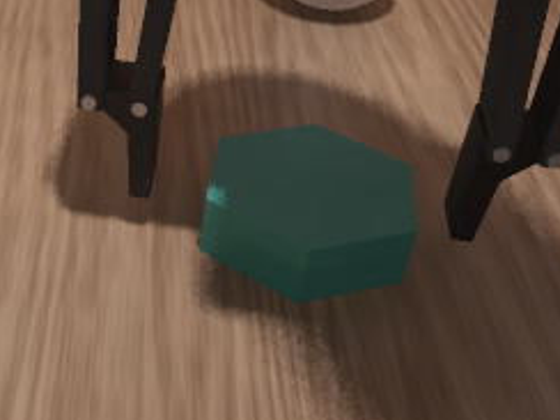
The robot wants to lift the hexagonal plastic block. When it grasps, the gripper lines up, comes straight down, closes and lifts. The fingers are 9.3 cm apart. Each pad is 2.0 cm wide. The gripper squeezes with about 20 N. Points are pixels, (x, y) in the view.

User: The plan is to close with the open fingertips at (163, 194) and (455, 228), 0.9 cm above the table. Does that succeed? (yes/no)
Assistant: yes
